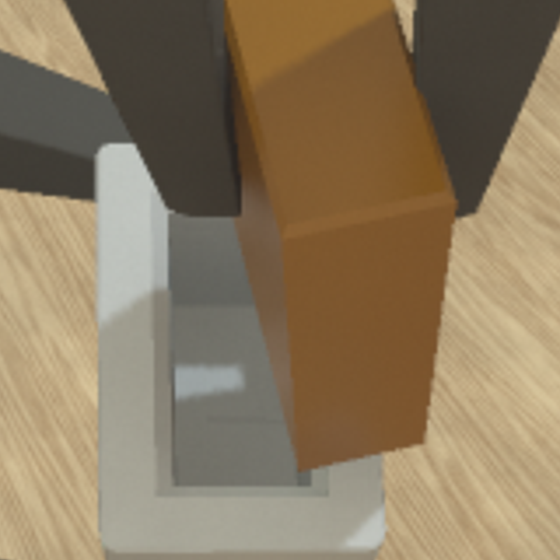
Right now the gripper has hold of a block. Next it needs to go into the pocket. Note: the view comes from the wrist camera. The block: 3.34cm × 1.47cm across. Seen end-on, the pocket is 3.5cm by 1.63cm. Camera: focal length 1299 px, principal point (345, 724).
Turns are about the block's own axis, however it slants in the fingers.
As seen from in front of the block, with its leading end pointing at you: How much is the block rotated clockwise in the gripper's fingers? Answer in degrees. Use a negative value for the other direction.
15
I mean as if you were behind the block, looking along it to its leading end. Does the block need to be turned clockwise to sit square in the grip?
yes
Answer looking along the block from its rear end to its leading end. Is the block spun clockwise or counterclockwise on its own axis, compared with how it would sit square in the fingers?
counterclockwise
